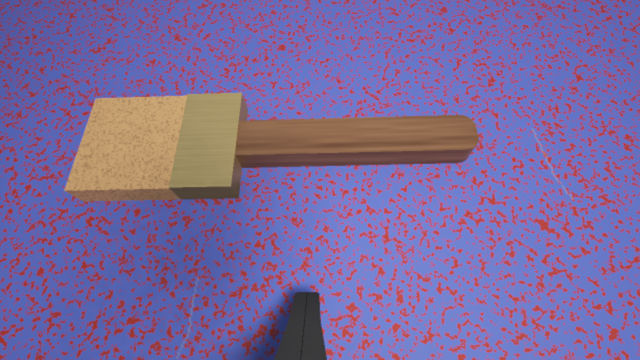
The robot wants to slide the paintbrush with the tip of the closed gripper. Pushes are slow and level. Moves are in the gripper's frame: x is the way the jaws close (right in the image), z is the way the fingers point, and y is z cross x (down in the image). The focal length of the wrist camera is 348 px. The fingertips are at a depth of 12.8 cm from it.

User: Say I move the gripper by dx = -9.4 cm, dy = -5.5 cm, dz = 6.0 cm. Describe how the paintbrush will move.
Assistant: It slides, and turns clockwise by about 20° (seen from above).

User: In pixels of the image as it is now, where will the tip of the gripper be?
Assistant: [115, 120]
